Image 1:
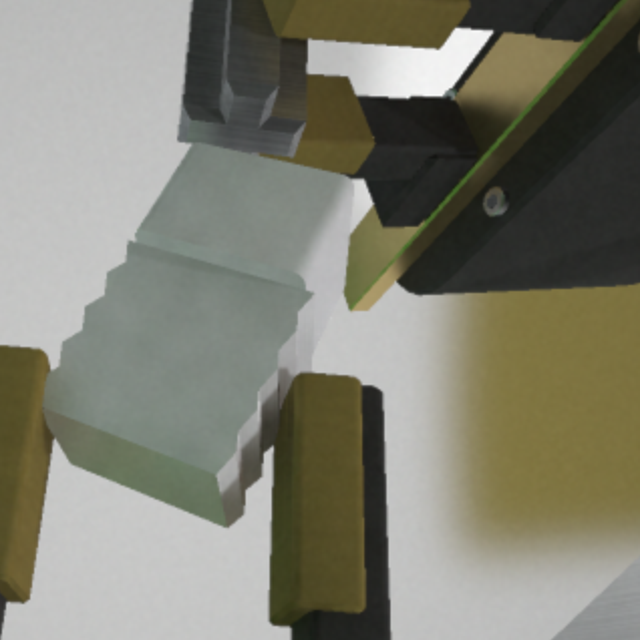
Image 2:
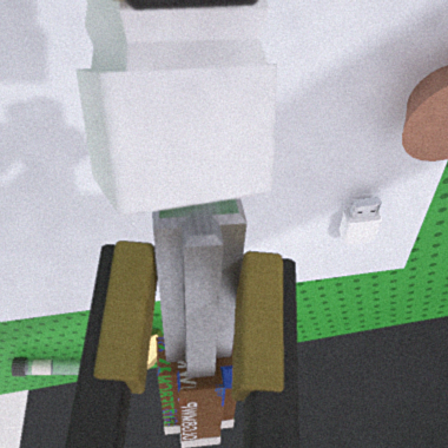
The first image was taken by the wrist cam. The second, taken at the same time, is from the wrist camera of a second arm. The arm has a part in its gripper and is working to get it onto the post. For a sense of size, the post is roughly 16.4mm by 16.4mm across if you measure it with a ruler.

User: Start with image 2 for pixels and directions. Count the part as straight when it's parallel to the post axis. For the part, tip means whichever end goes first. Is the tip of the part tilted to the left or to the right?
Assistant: The tip is tilted to the right.

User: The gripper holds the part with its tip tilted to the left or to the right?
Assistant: The tip is tilted to the right.

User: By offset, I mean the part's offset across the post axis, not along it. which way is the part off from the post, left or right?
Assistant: left

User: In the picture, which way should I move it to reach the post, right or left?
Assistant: right

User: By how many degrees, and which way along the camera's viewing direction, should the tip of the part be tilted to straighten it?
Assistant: 22° away from the camera

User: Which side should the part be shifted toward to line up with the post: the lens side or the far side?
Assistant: the far side

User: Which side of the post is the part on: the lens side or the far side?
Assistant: the lens side

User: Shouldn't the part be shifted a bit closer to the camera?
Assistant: No
